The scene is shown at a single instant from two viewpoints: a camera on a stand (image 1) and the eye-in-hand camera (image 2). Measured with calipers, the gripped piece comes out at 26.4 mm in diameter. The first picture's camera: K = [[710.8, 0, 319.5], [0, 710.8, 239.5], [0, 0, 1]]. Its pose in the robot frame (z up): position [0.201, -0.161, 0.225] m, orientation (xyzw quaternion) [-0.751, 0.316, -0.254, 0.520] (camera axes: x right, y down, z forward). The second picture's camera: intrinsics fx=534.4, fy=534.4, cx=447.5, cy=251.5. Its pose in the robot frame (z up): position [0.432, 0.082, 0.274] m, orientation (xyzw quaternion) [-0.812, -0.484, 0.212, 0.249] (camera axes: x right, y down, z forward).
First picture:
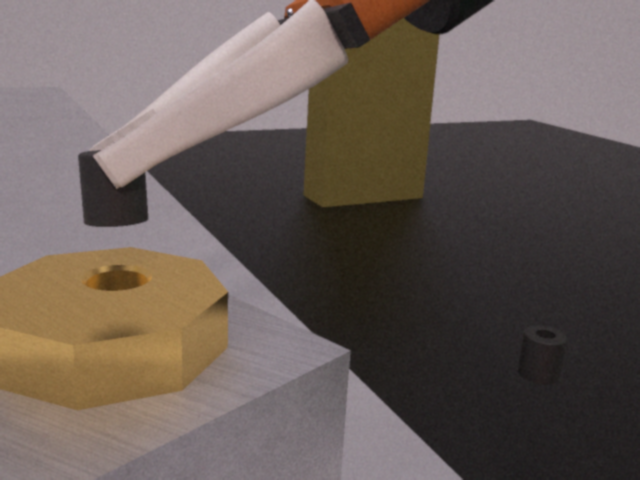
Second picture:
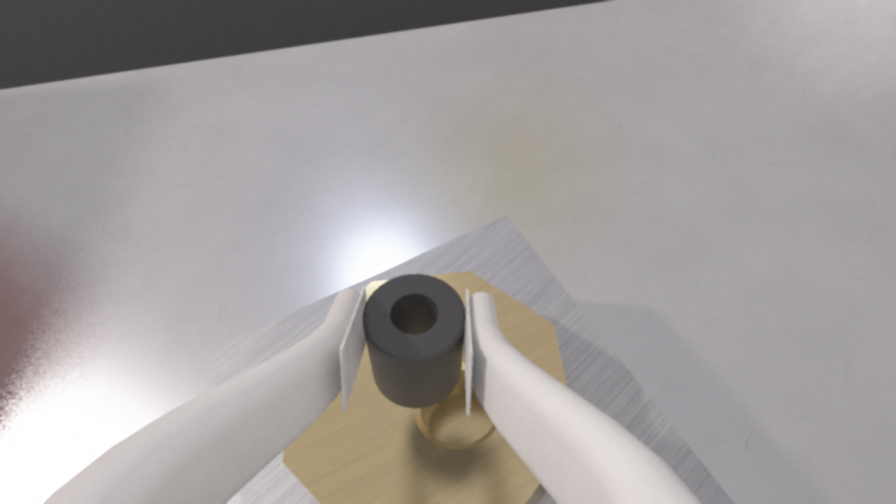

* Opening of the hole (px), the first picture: (117, 277)
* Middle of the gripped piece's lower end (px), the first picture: (116, 220)
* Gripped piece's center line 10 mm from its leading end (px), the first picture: (114, 197)
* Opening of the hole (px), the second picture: (458, 403)
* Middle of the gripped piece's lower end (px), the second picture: (417, 365)
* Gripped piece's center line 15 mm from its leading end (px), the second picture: (415, 340)
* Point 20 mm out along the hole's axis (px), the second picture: (452, 378)
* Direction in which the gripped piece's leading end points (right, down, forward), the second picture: [-0.02, 0.63, 0.78]
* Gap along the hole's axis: 29.7 mm
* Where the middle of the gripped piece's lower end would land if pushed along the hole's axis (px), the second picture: (430, 404)
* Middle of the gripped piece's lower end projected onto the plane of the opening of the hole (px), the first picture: (119, 285)
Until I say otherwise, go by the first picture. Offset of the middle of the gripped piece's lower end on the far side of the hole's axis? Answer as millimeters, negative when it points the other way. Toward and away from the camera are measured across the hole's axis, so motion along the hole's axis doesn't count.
-9.6
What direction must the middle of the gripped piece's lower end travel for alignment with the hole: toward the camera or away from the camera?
Away
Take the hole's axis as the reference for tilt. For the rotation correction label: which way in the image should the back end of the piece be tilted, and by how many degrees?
Right, 1.7°
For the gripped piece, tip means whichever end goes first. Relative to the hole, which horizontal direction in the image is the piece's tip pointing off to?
Right
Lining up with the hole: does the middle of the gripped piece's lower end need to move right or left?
Left
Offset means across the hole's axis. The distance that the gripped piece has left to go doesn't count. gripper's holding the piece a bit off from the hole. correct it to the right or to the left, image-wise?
to the left
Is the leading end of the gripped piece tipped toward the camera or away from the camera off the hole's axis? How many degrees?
6.9° toward
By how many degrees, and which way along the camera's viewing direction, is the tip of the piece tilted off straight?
6.9° toward the camera
